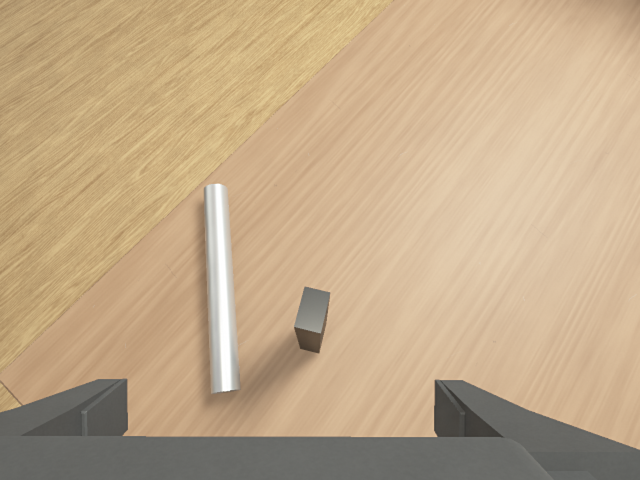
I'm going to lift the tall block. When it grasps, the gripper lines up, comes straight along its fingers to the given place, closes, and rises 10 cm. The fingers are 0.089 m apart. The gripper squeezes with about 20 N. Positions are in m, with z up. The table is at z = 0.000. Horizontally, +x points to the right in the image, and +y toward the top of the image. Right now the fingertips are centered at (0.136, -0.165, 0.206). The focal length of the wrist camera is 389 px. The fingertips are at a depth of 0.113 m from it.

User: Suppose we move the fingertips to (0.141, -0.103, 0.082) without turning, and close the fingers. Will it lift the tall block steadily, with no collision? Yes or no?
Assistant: Yes

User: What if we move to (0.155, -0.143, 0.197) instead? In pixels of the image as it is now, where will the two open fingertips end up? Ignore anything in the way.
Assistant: (210, 332) and (476, 333)

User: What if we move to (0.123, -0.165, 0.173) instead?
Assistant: (132, 403) and (374, 404)
